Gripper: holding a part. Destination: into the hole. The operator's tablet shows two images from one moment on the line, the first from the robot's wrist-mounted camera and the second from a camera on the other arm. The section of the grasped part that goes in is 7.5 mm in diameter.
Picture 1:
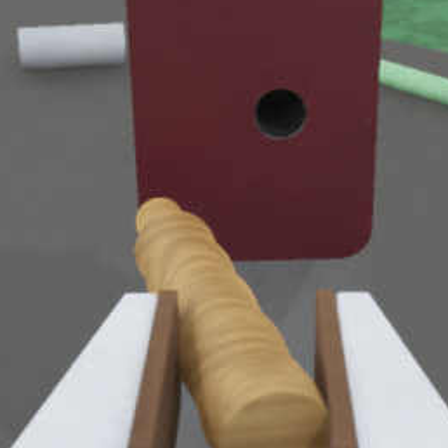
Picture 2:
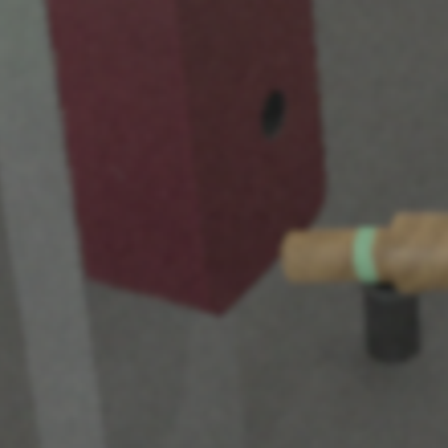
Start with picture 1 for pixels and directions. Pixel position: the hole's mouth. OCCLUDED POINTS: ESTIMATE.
(280, 114)

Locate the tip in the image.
(159, 221)

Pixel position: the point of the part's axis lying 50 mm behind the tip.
(213, 323)

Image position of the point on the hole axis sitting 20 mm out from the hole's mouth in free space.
(288, 160)

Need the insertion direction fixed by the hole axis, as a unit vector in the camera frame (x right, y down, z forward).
[-0.02, -0.49, 0.87]

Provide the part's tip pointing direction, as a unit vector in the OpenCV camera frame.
[-0.18, -0.32, 0.93]

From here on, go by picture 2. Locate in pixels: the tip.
(292, 257)

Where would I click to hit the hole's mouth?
(273, 114)

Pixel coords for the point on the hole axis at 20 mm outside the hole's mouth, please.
(383, 135)

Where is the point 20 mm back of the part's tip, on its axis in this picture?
(417, 252)

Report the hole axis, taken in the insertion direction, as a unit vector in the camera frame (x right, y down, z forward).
[-0.88, -0.08, 0.48]

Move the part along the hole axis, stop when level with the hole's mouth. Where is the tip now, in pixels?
(217, 239)

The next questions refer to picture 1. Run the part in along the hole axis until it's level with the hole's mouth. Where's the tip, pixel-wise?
(162, 187)

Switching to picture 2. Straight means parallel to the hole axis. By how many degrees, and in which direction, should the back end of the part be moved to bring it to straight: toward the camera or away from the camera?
2.1°, toward the camera

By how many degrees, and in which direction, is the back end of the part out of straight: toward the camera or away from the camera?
2.1°, away from the camera

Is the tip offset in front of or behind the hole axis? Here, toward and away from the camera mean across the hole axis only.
In front

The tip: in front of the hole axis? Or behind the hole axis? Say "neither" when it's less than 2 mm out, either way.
In front

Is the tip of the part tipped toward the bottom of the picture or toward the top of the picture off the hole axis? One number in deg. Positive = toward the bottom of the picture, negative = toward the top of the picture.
13.9

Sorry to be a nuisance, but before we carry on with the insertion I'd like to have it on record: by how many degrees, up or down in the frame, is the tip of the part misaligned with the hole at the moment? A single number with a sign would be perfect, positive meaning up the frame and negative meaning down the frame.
-13.9°

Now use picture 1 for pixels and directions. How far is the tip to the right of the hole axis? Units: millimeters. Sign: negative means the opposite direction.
-19

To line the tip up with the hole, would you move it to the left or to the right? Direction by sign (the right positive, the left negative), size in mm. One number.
19
